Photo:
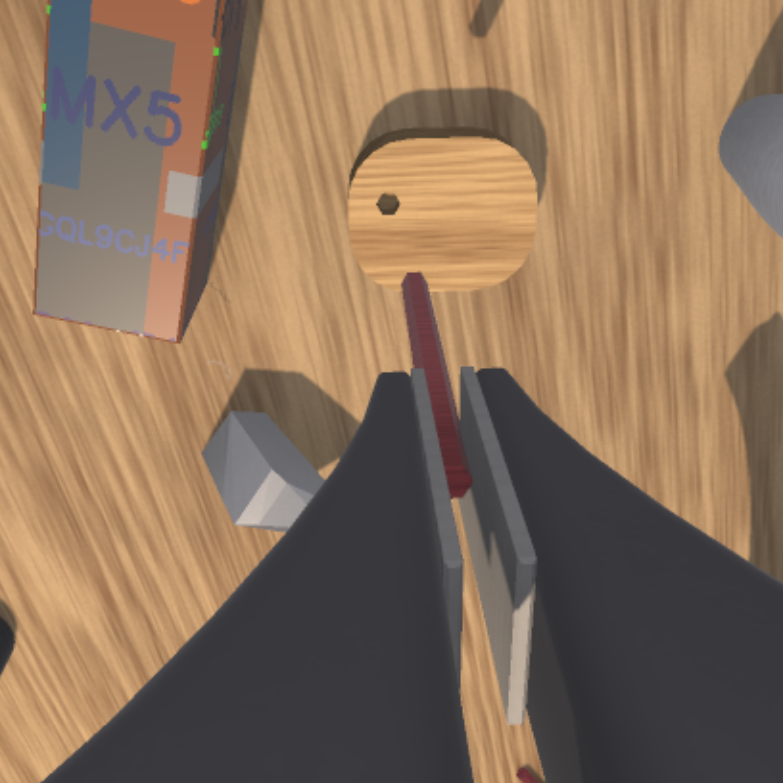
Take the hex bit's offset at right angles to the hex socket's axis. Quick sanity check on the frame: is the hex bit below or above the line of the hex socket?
Below

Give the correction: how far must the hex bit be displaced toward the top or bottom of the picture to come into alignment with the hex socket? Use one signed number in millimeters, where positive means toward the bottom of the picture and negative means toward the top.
-2.1 mm

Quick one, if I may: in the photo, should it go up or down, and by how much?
Up, 2.1 mm

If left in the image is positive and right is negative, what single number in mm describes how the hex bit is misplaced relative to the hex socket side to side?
-2.1 mm

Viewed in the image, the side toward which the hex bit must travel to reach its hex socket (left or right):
Left

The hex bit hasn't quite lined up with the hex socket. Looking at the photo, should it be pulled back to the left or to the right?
It should be pulled back to the left.
